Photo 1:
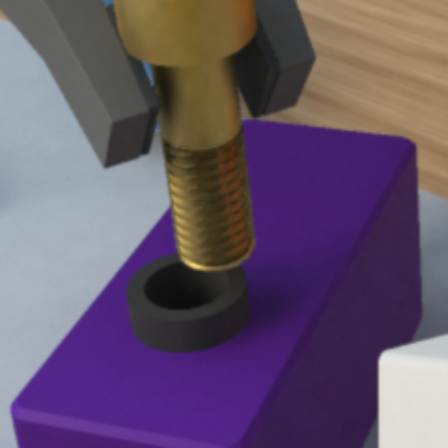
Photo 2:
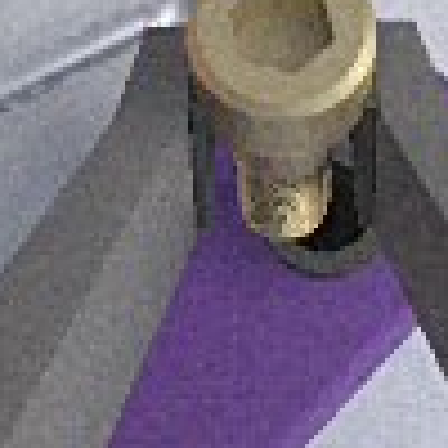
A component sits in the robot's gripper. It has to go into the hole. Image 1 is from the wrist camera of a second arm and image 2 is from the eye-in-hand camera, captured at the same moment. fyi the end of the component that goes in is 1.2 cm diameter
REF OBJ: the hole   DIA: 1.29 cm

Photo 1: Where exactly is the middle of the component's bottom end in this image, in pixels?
(216, 247)
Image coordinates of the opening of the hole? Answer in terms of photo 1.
(186, 284)
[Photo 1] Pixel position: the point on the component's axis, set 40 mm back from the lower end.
(187, 21)
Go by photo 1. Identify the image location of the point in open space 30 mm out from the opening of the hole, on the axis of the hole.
(164, 110)
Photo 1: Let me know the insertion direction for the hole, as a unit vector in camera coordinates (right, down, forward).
[0.04, 0.88, 0.47]
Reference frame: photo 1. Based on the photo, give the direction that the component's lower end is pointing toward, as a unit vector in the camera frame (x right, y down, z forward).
[0.03, 0.83, 0.56]
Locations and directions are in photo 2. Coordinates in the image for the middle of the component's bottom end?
(283, 200)
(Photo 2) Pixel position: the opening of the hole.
(325, 206)
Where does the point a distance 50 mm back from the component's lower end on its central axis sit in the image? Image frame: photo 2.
(281, 26)
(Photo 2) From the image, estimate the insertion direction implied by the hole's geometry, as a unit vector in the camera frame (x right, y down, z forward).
[0.06, 0.32, 0.95]
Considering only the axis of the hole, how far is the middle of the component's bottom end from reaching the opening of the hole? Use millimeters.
4.6 mm
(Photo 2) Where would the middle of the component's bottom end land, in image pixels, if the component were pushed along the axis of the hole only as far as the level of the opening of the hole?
(284, 208)
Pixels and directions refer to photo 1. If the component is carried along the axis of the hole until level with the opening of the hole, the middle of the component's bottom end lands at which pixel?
(219, 273)
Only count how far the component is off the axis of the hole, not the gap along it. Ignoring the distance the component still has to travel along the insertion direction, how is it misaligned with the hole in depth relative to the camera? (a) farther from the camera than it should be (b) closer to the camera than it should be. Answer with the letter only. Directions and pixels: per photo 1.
a
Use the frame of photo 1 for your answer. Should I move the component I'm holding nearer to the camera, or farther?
I should move it nearer.
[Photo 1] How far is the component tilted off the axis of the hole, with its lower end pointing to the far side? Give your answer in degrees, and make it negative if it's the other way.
+6
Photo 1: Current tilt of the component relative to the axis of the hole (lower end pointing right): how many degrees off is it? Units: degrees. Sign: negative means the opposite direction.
+1
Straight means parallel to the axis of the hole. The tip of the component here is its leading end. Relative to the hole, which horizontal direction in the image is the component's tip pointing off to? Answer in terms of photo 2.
Left
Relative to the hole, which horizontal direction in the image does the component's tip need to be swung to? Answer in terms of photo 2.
Right
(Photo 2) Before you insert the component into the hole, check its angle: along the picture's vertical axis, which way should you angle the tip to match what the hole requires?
Up
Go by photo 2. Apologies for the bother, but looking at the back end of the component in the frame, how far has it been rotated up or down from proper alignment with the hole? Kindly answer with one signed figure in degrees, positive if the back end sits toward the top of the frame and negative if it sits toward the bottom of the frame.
+6°
